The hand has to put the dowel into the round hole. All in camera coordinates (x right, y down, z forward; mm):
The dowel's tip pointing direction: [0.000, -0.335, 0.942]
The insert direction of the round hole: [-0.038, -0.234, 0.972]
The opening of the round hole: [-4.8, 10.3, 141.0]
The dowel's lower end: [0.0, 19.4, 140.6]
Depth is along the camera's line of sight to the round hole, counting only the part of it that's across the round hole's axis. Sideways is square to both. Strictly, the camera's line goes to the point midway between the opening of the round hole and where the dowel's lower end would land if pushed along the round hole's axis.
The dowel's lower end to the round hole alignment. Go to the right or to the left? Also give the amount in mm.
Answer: left, 4.2 mm
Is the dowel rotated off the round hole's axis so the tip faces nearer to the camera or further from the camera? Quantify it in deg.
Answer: nearer, 5.9°
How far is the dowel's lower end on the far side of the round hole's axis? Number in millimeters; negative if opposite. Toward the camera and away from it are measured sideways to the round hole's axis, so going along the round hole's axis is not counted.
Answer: 9.0
